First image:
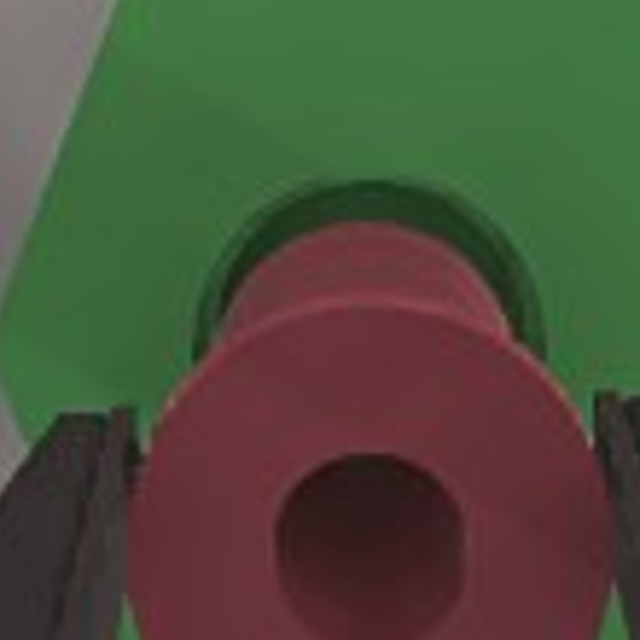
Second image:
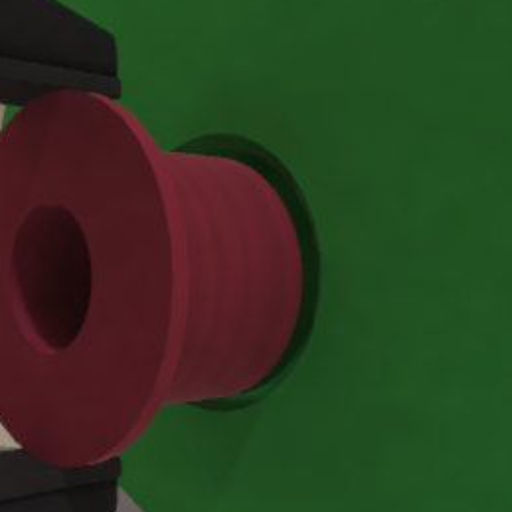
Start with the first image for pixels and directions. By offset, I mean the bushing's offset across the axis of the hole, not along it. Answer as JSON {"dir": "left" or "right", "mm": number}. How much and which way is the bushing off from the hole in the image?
{"dir": "left", "mm": 0.6}
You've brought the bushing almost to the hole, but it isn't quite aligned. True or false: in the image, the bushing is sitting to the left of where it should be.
True
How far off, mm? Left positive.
0.6 mm
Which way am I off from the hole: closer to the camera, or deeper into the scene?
Deeper into the scene.
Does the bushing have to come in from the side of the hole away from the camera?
Yes
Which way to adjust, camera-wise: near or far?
Near.
